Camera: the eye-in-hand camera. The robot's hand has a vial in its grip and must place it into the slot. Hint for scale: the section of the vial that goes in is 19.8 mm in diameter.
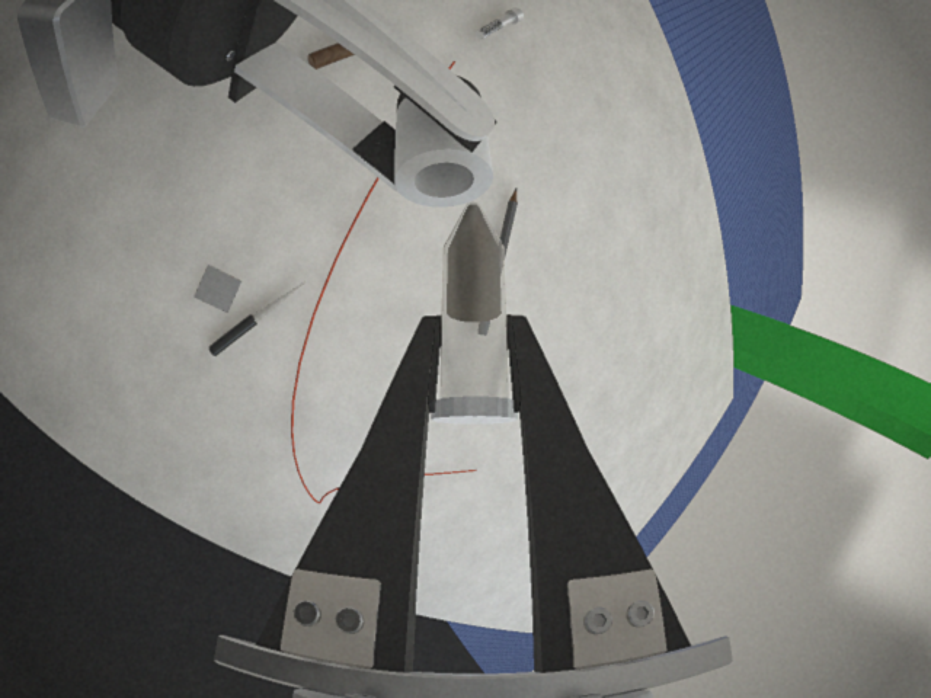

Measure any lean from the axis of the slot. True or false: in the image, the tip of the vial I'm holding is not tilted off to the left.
True
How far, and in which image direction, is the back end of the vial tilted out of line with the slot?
4° to the left
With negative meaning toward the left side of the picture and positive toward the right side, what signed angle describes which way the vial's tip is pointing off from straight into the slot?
+4°
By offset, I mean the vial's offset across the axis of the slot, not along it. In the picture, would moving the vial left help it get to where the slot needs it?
Yes
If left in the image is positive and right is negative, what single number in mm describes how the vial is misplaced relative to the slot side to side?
-9.3 mm
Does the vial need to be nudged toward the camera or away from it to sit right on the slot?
Toward it
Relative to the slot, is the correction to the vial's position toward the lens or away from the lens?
Toward the lens
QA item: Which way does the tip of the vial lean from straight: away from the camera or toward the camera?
The tip leans 4° away from the camera.
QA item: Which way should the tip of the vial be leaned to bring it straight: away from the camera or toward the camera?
The tip should be leaned 4° toward the camera.
